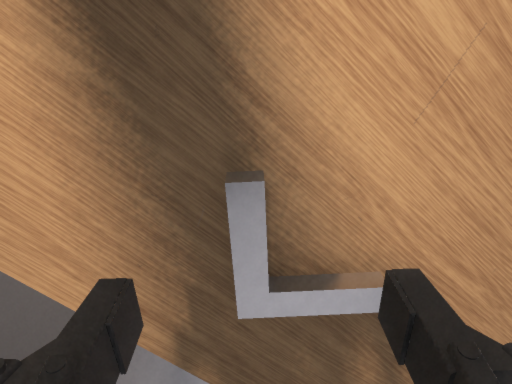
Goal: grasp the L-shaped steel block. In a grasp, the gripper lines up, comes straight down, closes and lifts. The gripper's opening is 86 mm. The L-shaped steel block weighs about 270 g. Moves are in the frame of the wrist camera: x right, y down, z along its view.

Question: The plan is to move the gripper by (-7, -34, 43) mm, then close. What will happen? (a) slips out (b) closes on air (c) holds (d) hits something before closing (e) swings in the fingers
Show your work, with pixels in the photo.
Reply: Open fingertips: (154, 201) and (332, 195)
Their height above the table: 8 mm
Way in: clear.
The fingers overlap it by 5 mm from their tips.
Width at the pads: 18 mm
Once gripped, the pads press on it head-on.
Weight: about 270 g
Center of mass: (284, 269), 49 mm horizontally from the middle of where it's gripped
The pads can hold that.
Answer: c

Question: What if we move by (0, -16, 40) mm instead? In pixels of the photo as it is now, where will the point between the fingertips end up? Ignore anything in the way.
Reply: (258, 238)

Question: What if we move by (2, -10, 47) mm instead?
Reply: (262, 247)

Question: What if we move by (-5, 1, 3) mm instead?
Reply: (246, 298)

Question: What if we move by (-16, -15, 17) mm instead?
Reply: (221, 247)
